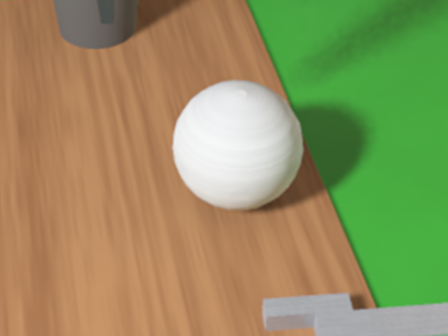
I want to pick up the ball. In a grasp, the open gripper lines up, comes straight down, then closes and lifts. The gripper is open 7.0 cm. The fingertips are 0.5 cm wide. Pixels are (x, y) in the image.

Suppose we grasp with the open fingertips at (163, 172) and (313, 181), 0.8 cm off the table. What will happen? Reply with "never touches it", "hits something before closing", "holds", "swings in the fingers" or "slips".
holds
